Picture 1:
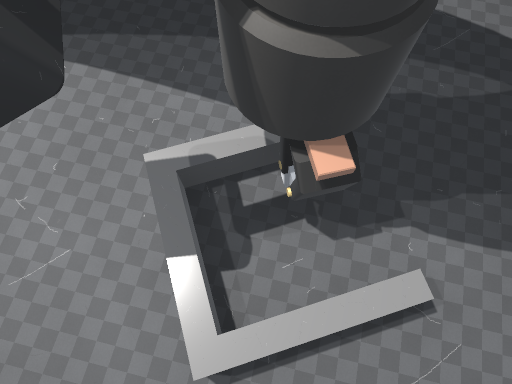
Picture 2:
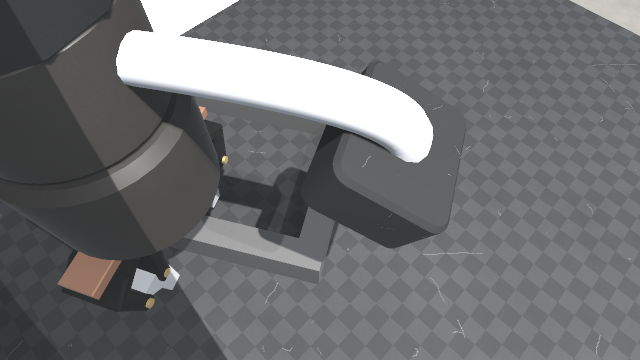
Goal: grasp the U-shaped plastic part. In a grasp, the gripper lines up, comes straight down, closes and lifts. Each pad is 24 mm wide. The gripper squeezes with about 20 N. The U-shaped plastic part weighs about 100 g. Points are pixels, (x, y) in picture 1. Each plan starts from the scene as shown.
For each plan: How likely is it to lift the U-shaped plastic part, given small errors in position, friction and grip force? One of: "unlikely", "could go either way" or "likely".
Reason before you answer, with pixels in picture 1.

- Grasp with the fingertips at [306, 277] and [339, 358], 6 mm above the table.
Way in: clear.
The fingers overlap it by 19 mm from their tips.
Width at the pads: 15 mm
Once gripped, the pads press on it head-on.
Weight: about 100 g
Center of mass: [252, 235], 54 mm horizontally from the middle of where it's gripped
The pads can hold that.
Answer: likely

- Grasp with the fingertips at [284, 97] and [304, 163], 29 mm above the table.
Way in: clear.
Between the pads: nothing. They close 4 mm short of it.
Answer: unlikely

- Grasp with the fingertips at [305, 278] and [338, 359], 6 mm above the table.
Way in: clear.
The fingers overlap it by 20 mm from their tips.
Width at the pads: 15 mm
Once gripped, the pads press on it head-on.
Weight: about 100 g
Center of mass: [252, 235], 53 mm horizontally from the middle of where it's gripped
The pads can hold that.
Answer: likely
